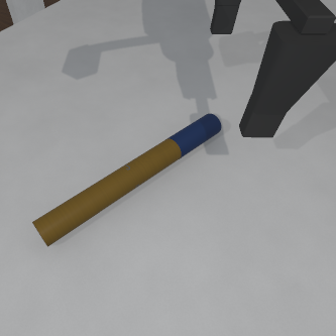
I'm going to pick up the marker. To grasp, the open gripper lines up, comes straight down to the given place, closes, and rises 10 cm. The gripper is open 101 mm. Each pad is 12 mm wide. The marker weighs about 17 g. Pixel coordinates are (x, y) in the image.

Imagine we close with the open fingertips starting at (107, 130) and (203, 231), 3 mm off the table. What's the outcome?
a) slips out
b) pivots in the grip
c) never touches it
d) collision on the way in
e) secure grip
e
